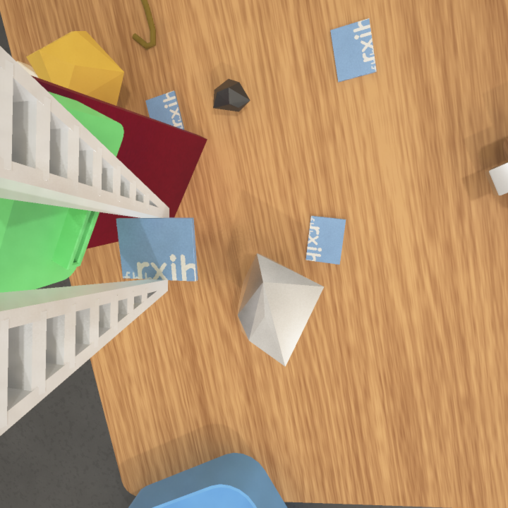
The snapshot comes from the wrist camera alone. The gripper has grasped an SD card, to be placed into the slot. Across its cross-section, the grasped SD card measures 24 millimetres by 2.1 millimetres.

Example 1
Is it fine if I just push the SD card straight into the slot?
No. Swing the SD card's rear end 24° toward the bottom of the picture and 14° further from the camera, pivoting on its leading end. Turn it 3° clockwise, as seen from its rear end. Move the SD card 2.7 mm toward the bottom of the picture and 5.1 mm nearer to the camera. Then push it straight in.

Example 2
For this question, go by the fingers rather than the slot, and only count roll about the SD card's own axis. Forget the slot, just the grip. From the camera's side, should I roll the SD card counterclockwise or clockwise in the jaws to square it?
clockwise

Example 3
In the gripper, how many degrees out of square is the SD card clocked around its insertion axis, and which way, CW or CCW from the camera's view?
12° CCW
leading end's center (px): (120,248)
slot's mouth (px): (85,236)
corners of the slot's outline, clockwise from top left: (93,207), (97,207), (78,262), (73,263)
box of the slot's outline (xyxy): [73, 207, 97, 263]
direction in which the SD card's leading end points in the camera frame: [-0.96, -0.02, 0.26]
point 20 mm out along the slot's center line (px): (127,260)
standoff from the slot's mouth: 12.4 mm
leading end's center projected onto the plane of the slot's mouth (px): (95,233)
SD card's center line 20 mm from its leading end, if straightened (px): (162,272)
